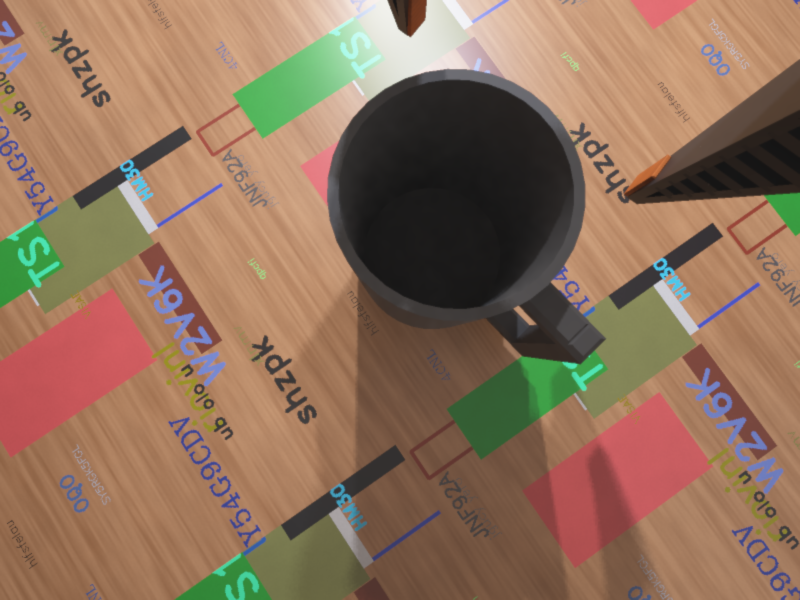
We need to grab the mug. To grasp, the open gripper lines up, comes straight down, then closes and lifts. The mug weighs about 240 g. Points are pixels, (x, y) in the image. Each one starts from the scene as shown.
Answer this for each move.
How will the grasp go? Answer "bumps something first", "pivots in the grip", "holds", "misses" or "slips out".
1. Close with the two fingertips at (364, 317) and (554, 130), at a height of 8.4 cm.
holds
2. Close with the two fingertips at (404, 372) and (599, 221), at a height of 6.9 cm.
holds
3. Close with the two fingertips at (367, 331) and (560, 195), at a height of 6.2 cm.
holds
